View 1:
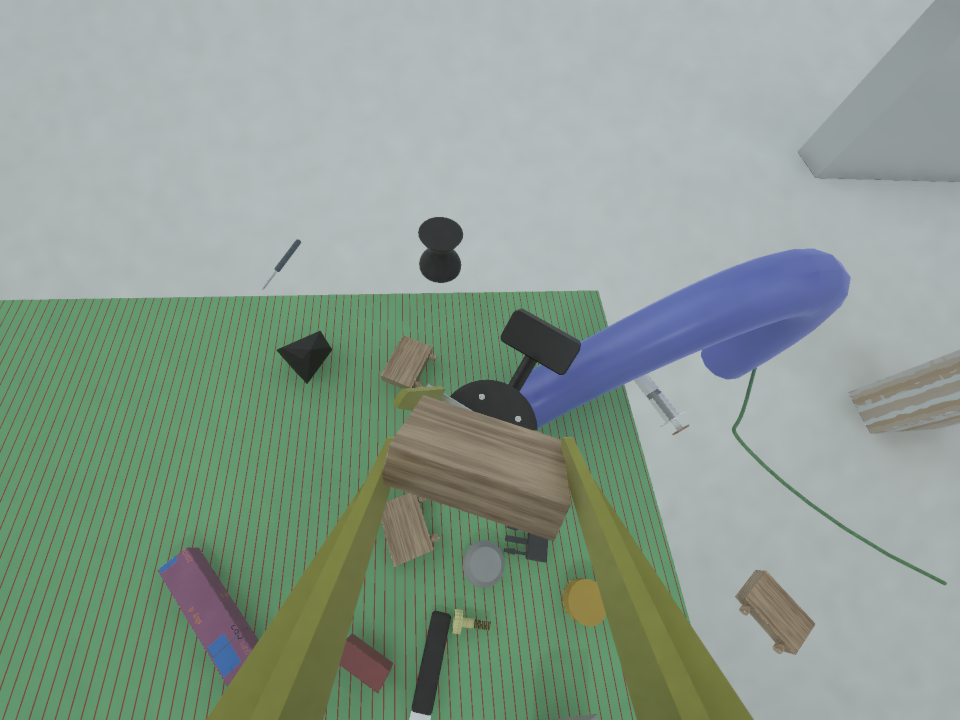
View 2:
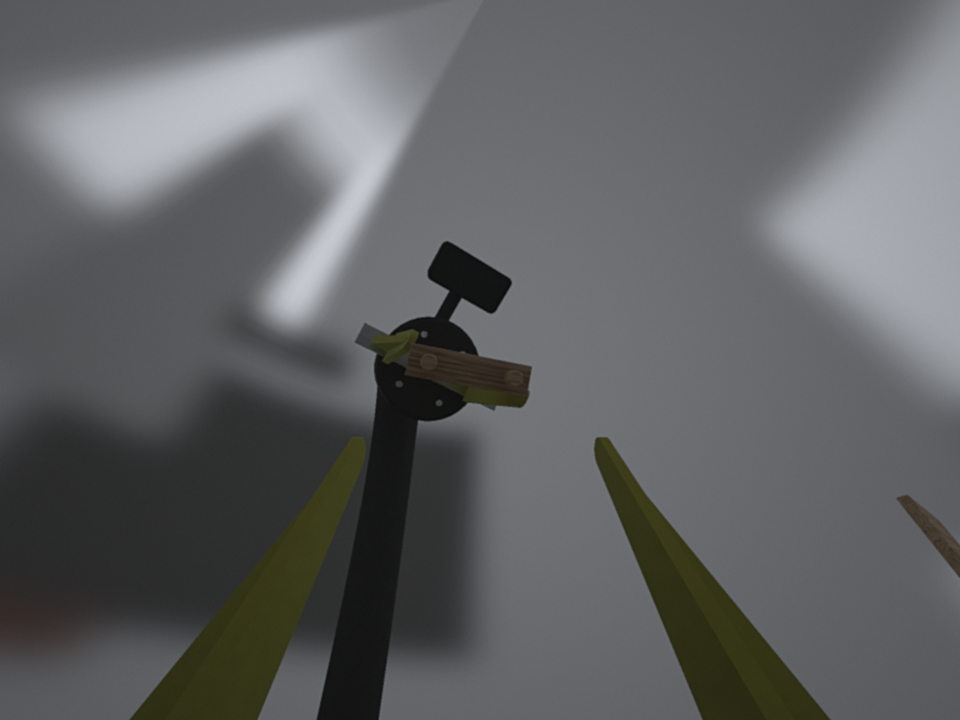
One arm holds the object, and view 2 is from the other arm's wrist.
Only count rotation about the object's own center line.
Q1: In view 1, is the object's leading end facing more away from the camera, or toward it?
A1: away
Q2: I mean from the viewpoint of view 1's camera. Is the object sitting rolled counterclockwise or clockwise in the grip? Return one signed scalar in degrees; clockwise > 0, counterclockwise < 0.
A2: 15.9
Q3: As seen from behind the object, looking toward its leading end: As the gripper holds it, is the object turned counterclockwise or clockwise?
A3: clockwise
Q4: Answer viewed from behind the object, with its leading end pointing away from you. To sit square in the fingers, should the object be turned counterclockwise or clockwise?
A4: counterclockwise
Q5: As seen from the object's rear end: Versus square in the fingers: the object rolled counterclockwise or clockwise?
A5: clockwise
